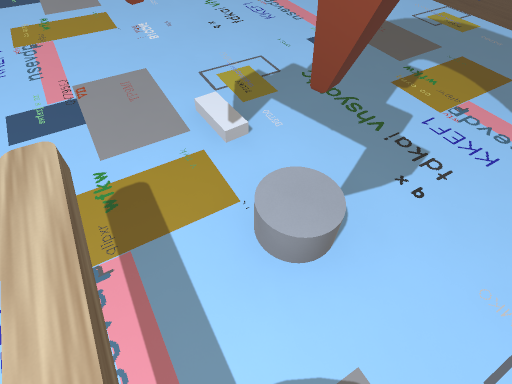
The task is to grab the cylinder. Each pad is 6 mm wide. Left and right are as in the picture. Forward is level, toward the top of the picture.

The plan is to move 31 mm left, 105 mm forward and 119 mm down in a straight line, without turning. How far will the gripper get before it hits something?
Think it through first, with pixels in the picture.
Path of the gripper's tip: [211, 36] to [199, 128]
Height above the table: 111 mm to -8 mm
After 151 mm, a finger hits the table at [238, 148].
Answer: About 151 mm
